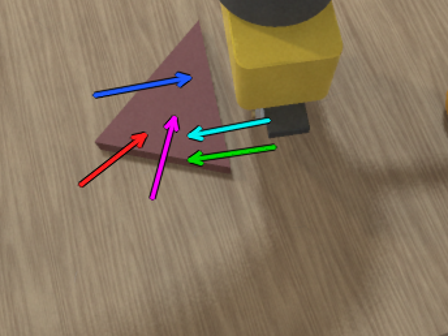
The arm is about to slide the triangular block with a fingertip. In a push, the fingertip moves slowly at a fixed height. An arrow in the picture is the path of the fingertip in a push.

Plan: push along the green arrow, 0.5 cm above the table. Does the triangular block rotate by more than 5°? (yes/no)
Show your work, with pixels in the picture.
The push goes from (274, 147) to (190, 159).
In the picture, it goes mostly left.
The center of mass is at (176, 110).
The push's line passes below the center of mass.
Pushing left, below the center of mass, turns it clockwise.
Answer: yes
